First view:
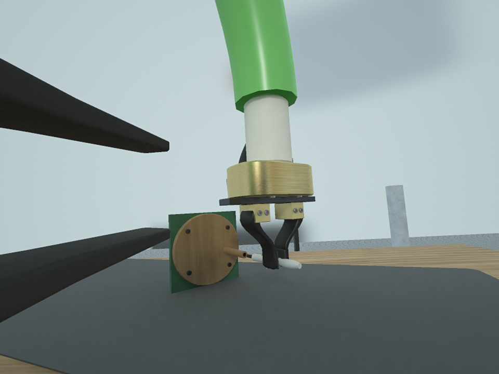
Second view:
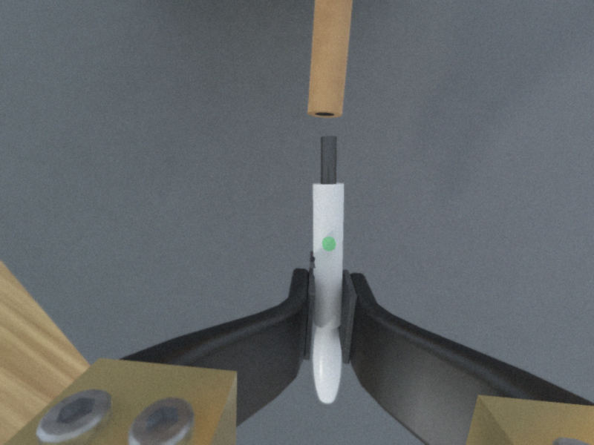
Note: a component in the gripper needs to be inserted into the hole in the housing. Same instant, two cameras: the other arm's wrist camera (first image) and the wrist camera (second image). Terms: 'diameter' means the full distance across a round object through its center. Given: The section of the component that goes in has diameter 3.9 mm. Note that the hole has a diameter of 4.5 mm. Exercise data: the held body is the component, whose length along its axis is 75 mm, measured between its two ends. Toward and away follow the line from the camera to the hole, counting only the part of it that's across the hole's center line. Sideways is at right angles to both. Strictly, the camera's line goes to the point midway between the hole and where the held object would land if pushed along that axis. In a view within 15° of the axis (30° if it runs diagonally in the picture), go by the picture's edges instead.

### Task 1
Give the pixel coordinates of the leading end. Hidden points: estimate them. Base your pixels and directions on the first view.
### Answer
[248, 255]
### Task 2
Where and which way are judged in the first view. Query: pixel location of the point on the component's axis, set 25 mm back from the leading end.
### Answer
[262, 258]
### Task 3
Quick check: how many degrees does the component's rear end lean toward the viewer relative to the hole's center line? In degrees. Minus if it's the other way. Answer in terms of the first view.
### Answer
-4
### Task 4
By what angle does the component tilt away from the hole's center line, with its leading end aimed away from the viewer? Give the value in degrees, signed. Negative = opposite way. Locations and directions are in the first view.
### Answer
-4
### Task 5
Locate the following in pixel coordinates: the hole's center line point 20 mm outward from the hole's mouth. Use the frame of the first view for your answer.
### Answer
[254, 257]
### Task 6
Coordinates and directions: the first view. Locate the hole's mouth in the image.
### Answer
[244, 254]
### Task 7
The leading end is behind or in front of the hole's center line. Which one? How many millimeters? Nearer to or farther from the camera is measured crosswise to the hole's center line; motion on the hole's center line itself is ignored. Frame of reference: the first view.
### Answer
2 mm behind
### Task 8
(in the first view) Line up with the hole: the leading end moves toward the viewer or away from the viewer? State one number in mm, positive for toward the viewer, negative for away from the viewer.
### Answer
2
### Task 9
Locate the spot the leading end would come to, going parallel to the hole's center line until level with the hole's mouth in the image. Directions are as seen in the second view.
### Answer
[330, 115]
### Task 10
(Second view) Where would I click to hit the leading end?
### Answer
[328, 136]
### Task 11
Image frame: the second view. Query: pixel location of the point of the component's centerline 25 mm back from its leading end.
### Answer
[328, 236]
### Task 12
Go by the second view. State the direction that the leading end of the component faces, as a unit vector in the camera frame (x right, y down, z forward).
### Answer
[-0.02, -0.98, -0.21]
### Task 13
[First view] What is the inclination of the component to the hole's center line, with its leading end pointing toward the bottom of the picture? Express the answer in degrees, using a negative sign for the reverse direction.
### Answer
2
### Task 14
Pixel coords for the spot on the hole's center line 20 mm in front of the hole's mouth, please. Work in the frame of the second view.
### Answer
[318, 198]
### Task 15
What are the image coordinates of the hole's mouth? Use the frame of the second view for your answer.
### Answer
[324, 114]
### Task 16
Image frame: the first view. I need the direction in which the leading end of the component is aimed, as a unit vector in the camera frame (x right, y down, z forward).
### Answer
[-0.62, 0.11, 0.77]
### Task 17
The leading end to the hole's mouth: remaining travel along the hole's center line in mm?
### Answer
5 mm
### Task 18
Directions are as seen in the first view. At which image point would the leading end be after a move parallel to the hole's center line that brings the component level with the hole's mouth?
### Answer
[245, 255]
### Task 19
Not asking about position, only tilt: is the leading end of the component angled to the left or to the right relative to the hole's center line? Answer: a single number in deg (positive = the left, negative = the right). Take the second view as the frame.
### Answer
5
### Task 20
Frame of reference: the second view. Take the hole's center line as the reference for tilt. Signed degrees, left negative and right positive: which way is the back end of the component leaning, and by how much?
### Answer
+5°
